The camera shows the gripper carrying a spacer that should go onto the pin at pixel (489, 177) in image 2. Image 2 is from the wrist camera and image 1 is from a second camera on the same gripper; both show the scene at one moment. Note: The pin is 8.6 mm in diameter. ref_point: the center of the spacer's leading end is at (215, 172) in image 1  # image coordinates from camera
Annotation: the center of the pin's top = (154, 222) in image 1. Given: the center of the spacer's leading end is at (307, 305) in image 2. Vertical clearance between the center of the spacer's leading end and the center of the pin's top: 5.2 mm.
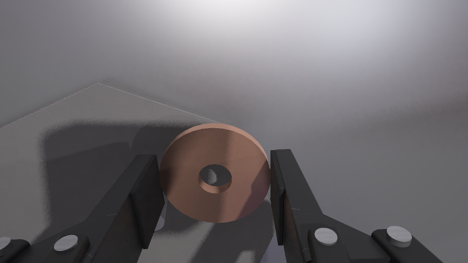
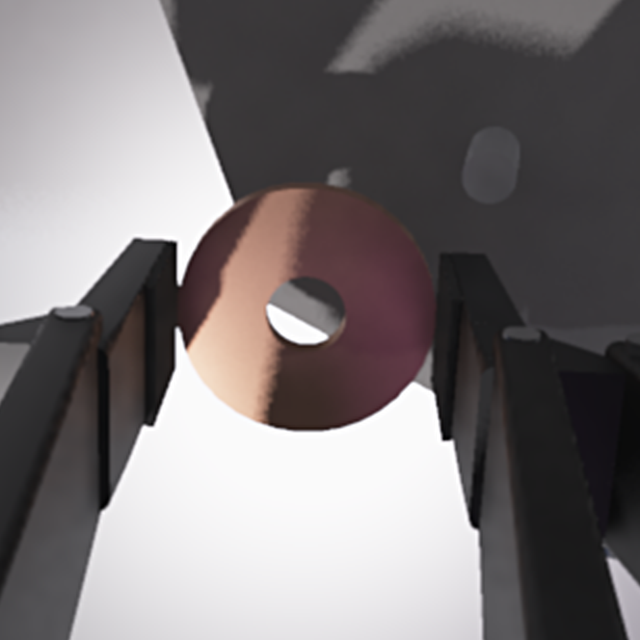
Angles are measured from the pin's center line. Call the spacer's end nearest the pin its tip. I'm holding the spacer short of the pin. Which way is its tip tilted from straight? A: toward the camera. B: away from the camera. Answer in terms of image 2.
B
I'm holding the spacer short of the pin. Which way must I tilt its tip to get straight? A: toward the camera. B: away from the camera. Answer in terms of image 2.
A
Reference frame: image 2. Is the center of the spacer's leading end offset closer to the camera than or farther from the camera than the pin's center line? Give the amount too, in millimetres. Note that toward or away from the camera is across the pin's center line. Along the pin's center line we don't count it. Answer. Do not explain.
30 mm farther
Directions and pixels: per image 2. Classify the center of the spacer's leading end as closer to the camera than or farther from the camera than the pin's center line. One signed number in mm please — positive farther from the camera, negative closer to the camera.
+30
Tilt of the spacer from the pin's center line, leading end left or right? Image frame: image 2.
left
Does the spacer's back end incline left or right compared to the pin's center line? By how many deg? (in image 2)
8° right
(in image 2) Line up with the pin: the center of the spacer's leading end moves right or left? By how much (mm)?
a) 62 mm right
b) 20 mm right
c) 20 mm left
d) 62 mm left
b
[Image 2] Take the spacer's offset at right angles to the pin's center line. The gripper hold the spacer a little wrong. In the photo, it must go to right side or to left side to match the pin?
Right side
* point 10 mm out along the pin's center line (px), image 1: (150, 238)
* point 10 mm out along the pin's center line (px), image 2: (485, 195)
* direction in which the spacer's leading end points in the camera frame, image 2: [0.03, -0.29, 0.96]
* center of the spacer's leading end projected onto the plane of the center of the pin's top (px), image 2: (312, 294)
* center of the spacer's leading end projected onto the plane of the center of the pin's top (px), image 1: (214, 166)
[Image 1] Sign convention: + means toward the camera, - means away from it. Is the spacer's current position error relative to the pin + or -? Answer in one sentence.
The error is +.
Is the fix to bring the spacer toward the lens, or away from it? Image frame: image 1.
Away from the lens, 27 mm.
